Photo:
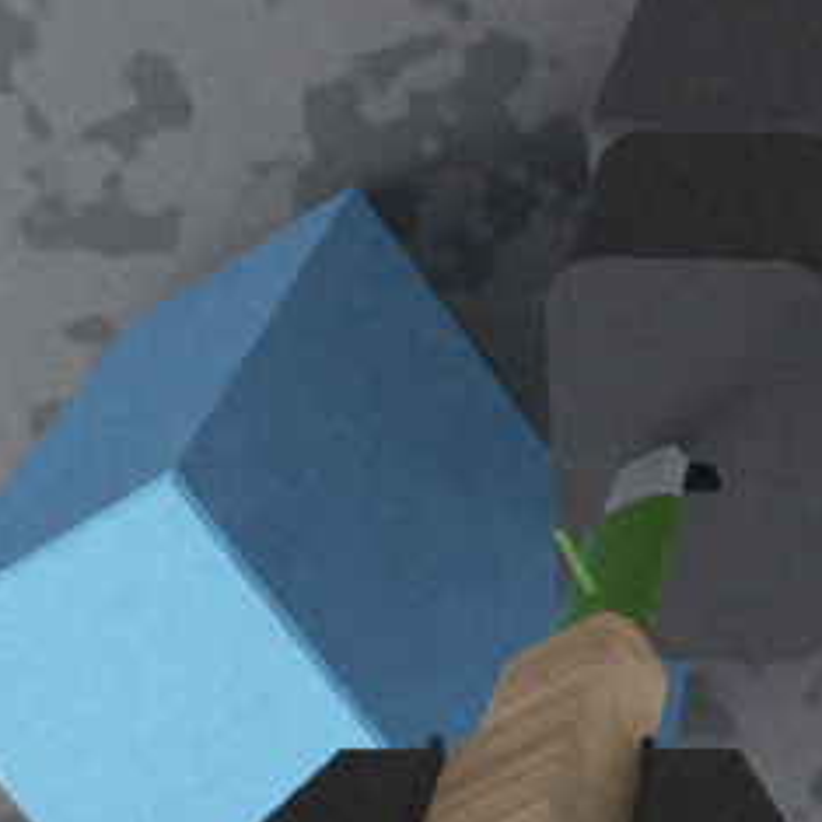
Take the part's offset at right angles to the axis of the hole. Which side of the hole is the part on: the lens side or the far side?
the lens side
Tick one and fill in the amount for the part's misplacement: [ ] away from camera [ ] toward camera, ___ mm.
Toward camera, 1.2 mm
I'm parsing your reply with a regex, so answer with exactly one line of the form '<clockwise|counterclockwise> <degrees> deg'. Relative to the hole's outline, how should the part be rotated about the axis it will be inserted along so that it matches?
clockwise 29.1 deg
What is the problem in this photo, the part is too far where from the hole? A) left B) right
A
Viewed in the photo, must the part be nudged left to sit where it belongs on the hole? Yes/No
No
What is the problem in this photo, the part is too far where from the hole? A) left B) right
A
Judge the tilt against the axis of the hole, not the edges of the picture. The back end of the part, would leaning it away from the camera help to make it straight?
Yes
